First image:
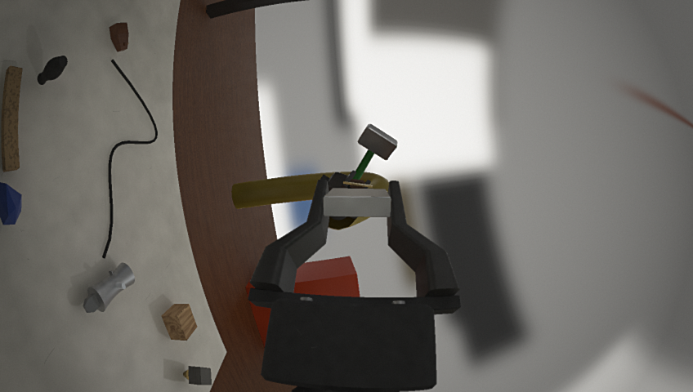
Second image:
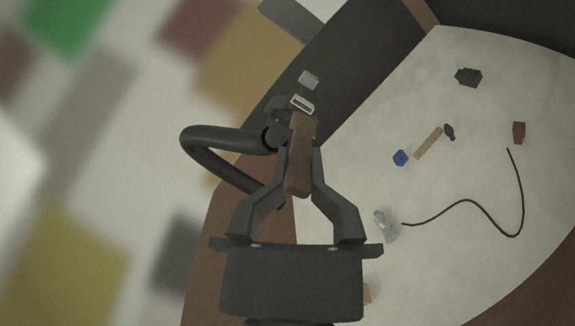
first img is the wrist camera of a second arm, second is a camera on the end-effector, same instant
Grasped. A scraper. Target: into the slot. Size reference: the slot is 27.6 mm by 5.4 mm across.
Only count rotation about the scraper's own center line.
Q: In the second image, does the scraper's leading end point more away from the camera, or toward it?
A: Away
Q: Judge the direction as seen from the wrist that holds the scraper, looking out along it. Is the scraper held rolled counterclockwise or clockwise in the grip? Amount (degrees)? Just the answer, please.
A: Clockwise, 25°
